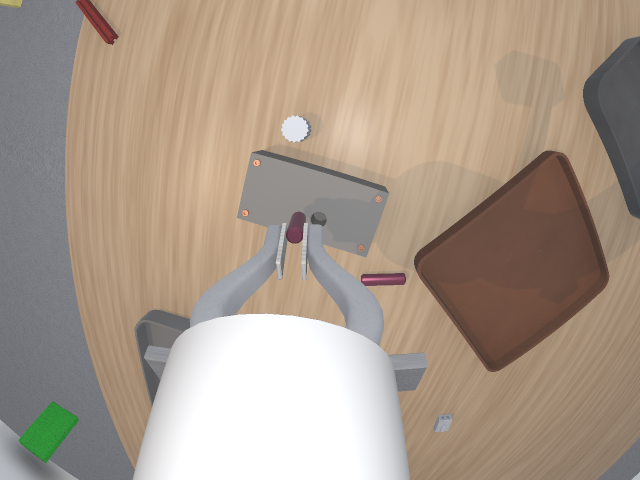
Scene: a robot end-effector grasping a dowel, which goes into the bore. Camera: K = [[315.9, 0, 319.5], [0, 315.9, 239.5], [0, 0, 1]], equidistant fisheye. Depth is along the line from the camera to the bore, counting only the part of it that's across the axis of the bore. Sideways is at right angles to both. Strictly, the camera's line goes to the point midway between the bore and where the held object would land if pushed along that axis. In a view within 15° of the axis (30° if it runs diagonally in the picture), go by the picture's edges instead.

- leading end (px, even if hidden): (298, 218)
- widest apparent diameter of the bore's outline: 16 px
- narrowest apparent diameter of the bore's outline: 15 px
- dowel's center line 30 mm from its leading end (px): (295, 233)
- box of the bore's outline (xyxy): [310, 212, 326, 227]
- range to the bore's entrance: 20.5 cm
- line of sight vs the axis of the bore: 17°
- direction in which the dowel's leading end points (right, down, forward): [0.00, -0.33, 0.94]
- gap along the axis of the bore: 11.0 mm
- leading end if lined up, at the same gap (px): (316, 225)
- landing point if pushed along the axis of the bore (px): (301, 213)
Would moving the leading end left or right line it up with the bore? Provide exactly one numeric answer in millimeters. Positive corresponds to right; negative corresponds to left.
+11.7
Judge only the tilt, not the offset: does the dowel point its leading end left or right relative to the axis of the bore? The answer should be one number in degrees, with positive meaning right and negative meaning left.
-5
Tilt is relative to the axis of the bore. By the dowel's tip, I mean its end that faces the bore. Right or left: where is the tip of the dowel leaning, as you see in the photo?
left
